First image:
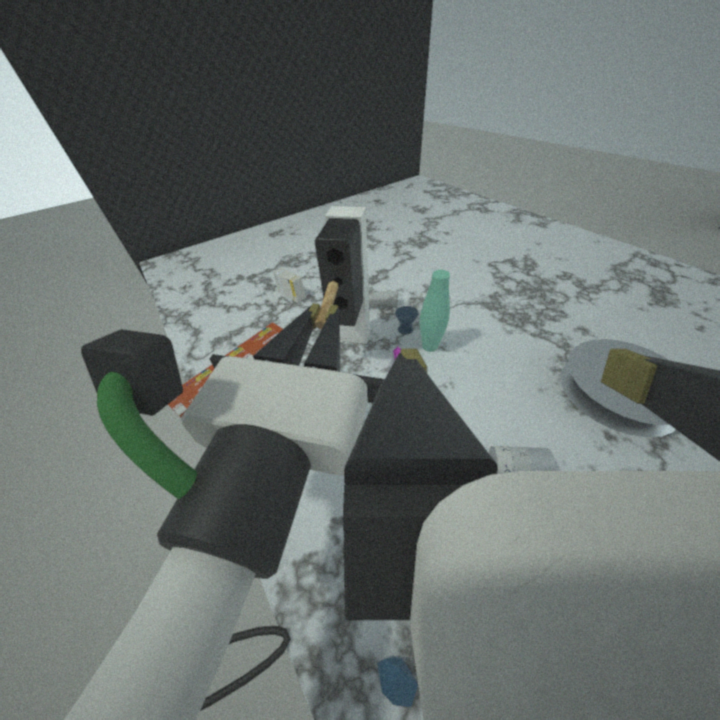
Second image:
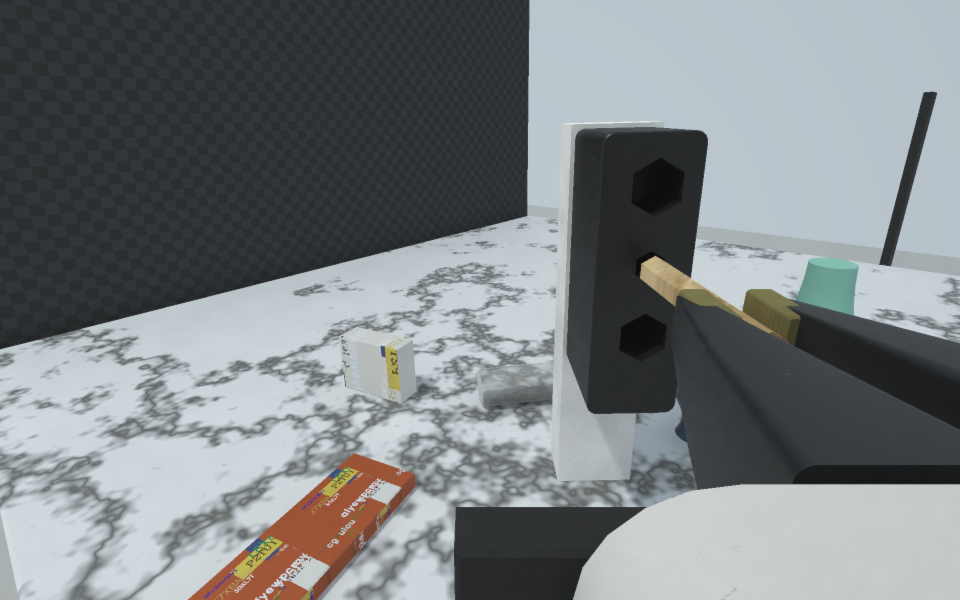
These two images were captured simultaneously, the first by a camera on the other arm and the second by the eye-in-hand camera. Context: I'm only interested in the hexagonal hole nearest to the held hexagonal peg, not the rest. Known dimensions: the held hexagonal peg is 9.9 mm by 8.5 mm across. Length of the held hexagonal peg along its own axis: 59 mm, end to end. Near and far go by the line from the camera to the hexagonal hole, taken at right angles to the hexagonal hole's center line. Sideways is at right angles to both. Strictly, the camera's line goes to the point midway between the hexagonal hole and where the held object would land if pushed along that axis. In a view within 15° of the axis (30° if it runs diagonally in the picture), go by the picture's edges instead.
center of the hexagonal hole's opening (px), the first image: (338, 281)
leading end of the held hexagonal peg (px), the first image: (333, 285)
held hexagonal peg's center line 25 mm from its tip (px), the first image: (328, 300)
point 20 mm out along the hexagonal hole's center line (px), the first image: (332, 293)
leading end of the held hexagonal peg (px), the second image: (653, 270)
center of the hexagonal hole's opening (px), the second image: (650, 266)
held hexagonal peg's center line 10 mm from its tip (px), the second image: (666, 280)
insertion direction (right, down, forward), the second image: [0.00, -0.34, 0.94]
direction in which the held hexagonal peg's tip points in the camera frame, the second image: [-0.07, -0.34, 0.94]
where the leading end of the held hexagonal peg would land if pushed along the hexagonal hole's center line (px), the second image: (644, 262)
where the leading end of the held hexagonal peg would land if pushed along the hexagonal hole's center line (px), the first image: (335, 280)

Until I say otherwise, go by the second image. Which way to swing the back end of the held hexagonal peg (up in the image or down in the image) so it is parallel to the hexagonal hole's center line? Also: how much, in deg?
0°

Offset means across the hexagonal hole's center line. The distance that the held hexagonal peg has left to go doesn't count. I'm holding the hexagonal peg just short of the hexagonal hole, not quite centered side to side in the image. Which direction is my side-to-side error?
Leftward.

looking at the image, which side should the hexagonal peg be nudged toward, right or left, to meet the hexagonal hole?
right

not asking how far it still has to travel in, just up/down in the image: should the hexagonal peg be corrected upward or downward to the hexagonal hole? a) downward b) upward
a

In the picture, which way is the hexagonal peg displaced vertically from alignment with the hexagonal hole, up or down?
Up

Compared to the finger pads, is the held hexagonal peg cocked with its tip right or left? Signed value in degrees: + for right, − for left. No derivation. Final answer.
-4

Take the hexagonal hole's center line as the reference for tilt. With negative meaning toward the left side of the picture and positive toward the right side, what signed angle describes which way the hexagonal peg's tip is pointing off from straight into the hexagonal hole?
-4°

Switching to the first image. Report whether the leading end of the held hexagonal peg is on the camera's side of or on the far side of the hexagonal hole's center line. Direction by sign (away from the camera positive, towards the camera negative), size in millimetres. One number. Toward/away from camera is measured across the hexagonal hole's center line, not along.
-1

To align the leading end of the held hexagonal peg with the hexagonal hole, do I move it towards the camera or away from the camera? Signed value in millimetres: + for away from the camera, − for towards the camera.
1

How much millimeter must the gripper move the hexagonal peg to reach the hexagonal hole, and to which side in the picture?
3 mm to the right

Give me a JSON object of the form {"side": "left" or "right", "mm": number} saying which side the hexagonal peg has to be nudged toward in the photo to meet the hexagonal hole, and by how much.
{"side": "right", "mm": 3}
